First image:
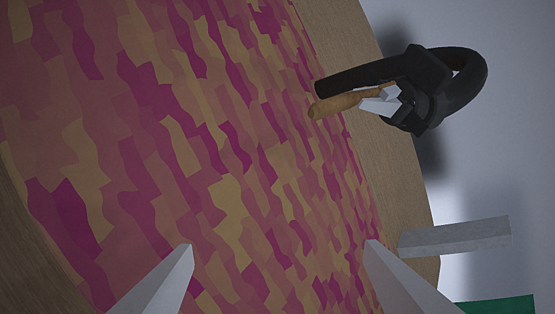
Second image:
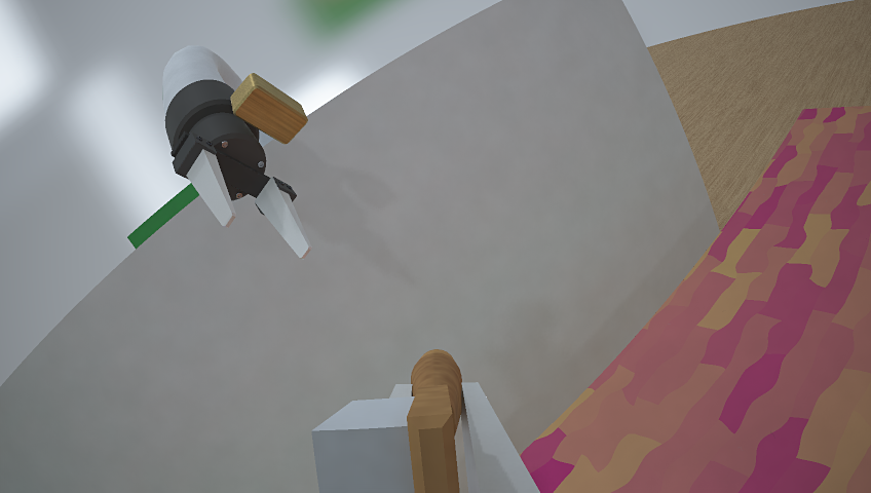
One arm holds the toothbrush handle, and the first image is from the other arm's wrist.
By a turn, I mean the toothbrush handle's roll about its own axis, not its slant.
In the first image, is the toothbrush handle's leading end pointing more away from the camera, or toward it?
toward
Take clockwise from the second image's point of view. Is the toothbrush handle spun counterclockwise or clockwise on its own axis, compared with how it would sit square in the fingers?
counterclockwise
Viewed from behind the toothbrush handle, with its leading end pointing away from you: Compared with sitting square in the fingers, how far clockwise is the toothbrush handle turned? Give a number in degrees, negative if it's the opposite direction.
-4.1
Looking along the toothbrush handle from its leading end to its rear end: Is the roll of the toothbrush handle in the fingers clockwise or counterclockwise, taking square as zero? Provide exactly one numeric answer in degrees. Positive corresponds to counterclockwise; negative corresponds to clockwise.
-4.1
